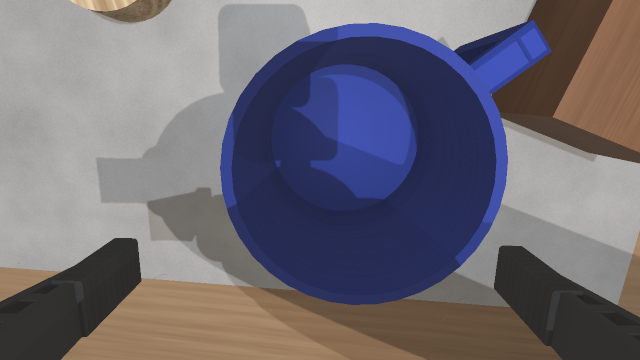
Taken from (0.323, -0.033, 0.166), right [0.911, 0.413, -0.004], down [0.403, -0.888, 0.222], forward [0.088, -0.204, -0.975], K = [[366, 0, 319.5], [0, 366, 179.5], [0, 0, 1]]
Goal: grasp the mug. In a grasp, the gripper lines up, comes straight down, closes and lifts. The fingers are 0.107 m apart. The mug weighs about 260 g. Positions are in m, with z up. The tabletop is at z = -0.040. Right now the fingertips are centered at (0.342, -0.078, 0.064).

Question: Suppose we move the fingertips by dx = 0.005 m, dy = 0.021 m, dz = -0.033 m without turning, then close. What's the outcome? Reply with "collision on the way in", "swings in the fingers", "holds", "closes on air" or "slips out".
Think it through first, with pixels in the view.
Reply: Open fingertips: (212, 181) and (495, 187)
Their height above the table: 0.071 m
Way in: clear.
The fingers overlap it by 0.025 m from their tips.
Width at the pads: 0.086 m
Once gripped, the pads press on it about 10° from head-on.
Weight: about 260 g
Center of mass: (360, 142), 0.013 m horizontally from the middle of where it's gripped
The pads can hold that.
Answer: holds

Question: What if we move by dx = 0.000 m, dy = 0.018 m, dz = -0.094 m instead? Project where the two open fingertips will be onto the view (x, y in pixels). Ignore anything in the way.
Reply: (234, 157) and (431, 161)

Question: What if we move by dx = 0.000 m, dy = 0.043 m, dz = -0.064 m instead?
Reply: (238, 117) and (477, 122)

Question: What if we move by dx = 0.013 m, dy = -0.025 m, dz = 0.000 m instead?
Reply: (154, 341) and (491, 347)

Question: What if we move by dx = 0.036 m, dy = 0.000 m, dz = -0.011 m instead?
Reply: (257, 286) and (572, 292)

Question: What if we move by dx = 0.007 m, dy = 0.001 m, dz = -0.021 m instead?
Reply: (187, 239) and (485, 244)

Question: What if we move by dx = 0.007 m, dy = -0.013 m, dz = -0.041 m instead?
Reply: (194, 249) and (449, 254)
